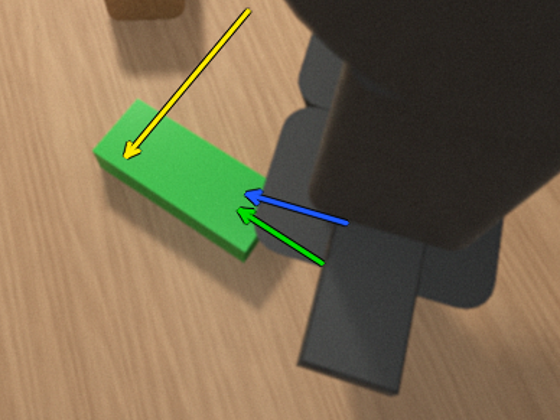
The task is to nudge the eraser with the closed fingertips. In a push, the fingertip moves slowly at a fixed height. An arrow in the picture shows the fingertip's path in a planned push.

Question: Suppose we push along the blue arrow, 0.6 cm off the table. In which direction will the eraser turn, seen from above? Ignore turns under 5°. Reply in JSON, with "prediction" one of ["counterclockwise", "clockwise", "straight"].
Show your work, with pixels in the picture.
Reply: The push goes from (346, 223) to (247, 194).
In the picture, it goes mostly left.
The center of mass is at (189, 178).
The push's line passes through the center of mass.
Pushing left, through the center of mass, slides it with almost no turn.
Answer: {"prediction": "straight"}
